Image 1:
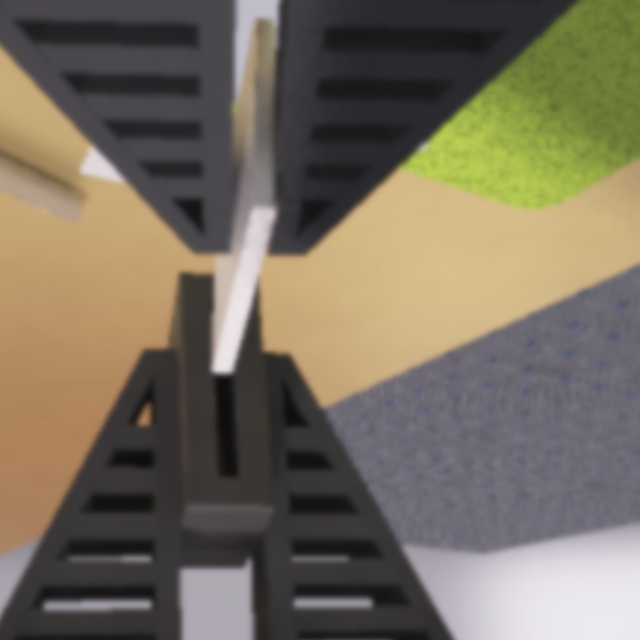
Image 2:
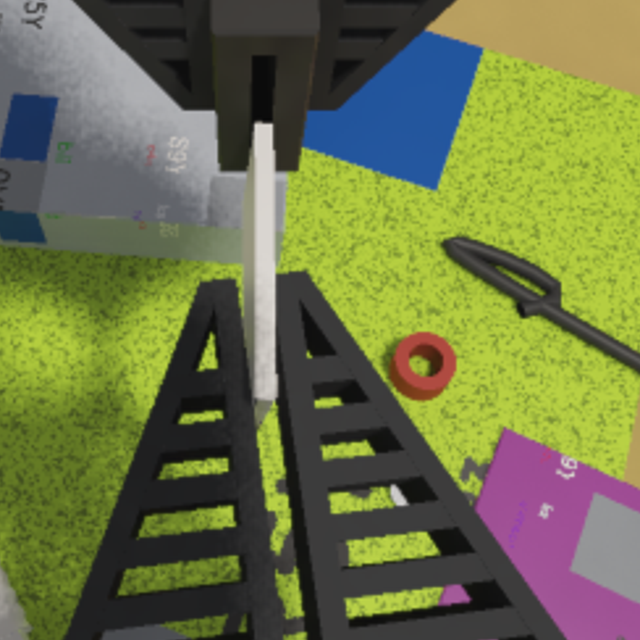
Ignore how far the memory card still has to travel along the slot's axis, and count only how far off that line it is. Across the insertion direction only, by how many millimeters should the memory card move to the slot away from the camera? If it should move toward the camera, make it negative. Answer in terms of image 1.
-13 mm
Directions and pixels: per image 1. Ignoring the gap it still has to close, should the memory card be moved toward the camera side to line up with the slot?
Yes
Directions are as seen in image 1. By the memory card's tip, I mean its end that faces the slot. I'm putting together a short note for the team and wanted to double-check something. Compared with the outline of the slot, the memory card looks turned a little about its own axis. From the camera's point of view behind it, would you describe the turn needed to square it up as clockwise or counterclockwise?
Counterclockwise
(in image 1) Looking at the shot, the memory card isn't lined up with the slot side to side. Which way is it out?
Left
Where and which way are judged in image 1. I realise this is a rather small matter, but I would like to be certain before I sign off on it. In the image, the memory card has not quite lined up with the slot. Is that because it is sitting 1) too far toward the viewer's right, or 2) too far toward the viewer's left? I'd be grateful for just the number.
2
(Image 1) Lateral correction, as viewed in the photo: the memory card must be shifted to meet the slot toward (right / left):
Right
